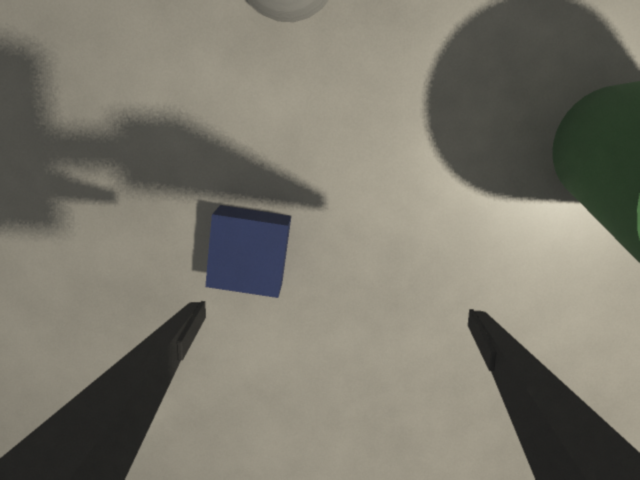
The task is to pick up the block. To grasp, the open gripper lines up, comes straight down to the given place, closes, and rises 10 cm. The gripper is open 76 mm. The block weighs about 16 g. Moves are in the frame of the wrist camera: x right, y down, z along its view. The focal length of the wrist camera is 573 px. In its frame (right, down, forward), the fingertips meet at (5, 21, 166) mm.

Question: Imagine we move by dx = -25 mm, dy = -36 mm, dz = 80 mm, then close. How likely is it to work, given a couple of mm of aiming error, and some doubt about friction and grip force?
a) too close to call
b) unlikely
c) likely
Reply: b

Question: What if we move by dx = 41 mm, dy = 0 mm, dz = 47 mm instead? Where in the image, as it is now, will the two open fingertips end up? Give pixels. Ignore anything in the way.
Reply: (340, 293) and (545, 300)

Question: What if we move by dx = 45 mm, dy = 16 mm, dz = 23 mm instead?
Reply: (354, 347) and (586, 355)

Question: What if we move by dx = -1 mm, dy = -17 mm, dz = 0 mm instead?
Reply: (203, 251) and (465, 258)

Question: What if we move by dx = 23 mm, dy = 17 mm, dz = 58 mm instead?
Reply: (292, 335) and (487, 341)
